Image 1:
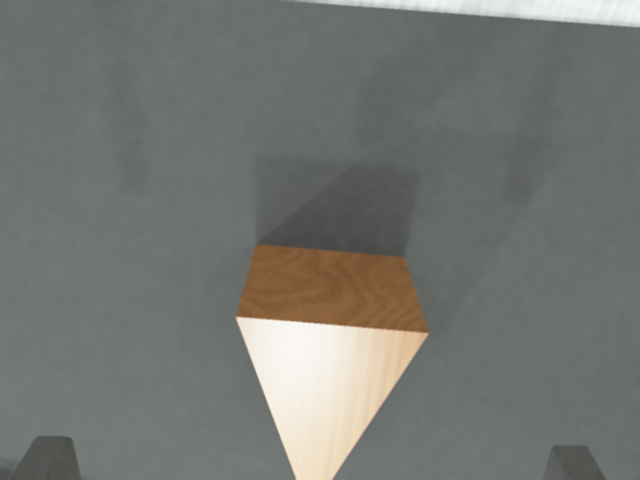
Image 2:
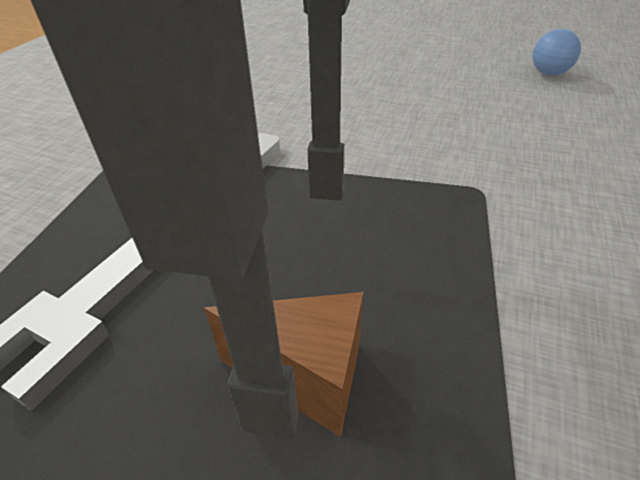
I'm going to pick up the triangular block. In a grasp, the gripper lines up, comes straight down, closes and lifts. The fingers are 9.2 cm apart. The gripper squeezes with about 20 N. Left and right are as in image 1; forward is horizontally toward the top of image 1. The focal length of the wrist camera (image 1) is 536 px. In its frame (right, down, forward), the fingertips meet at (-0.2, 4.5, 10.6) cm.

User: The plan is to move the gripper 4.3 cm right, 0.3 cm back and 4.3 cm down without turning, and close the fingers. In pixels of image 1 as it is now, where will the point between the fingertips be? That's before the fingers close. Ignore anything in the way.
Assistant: (472, 347)

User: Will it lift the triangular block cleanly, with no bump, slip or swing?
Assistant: No

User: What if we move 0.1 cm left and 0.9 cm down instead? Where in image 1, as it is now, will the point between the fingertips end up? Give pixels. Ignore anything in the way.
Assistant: (306, 432)

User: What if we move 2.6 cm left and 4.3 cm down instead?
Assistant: (219, 339)

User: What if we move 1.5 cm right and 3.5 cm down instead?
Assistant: (372, 356)
